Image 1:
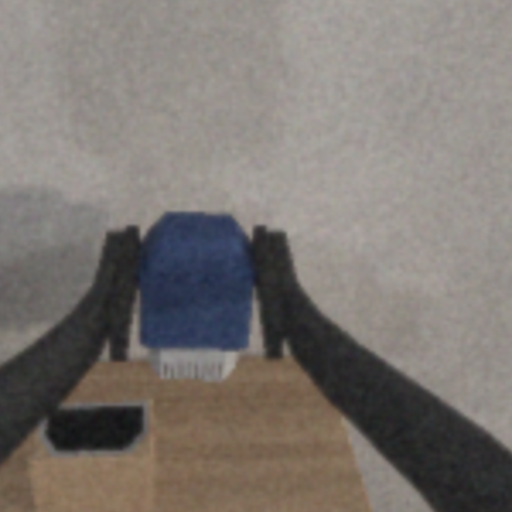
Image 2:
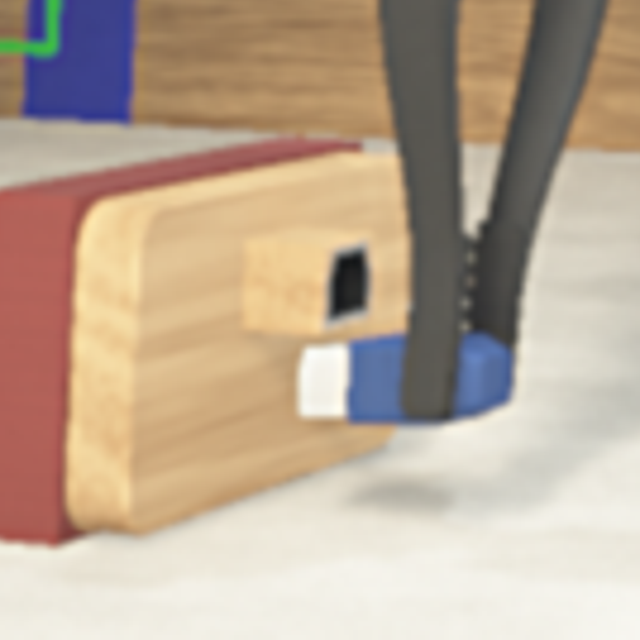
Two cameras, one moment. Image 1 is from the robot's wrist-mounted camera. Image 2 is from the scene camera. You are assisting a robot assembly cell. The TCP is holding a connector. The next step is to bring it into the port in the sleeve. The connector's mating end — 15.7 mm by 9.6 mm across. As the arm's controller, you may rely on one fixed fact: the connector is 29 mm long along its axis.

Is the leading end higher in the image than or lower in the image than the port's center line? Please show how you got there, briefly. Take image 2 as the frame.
Leading end at [321, 377], port at [348, 283]
Gap along the axis ≈ 3.6 mm
Pushed straight in, it lands at [299, 375]
Its miss has a component of 95.9 px toward the bottom of the picture
Scale that way ≈ 6.67 px/mm
Offset = 95.9 / 6.67 = 14.4 mm
So: Lower
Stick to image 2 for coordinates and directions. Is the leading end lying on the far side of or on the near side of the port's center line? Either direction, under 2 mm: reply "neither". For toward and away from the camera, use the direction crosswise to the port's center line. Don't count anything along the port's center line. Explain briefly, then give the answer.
Image 2: leading end at [321, 377], port at [348, 283]
Image 1: leading end at [192, 361], port at [94, 428]
Let g be the gap along the axis, d the offset away from image 2's camera, and s the offset downward in image 2
s ≈ 14.4 mm
In image 2 it looks -2.6 mm out along the axis: 0.92 g + 0.4 d = -2.6
In image 1 it looks 18.3 mm across the axis (right is positive): -0.96 d + 0.29 s = 18.3
Solving: g = 3.6 mm, d = -14.7 mm
So: Near side
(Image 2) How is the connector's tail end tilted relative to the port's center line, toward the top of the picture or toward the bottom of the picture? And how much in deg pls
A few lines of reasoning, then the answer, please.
Leading end at [321, 377]
20 mm back along its center line: [442, 379]
If it were straight, that would be at [444, 388]
The difference has a component of 8.6 px toward the top of the picture
At about 6.85 px/mm, that's 8.6 / 6.85 = 1.3 mm
Its tail end leans asin(1.3 / 20) = 4° that way, so its leading end points toward the bottom of the picture
So: 4 degrees up
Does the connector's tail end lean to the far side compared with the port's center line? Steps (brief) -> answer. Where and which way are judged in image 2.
Leading end at [321, 377]
20 mm back along its center line: [442, 379]
If it were straight, that would be at [444, 388]
The difference has a component of 2.0 px to the near side
At about 2.51 px/mm, that's 2.0 / 2.51 = 0.8 mm
Its tail end leans asin(0.8 / 20) = 2° that way, so its leading end points to the far side
So: No
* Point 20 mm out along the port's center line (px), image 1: [85, 331]
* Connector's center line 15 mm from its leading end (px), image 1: [195, 295]
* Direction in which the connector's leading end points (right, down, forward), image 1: [-0.04, 0.83, 0.56]
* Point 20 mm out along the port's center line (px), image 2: [467, 292]
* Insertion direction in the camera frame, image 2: [-0.95, -0.01, 0.30]
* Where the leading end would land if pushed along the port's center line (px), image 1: [192, 376]
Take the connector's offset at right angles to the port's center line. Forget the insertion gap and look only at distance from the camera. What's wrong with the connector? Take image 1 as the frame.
Too far from the camera.
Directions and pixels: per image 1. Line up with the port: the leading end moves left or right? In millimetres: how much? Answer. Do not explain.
17.3 mm left
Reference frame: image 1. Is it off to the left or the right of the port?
right
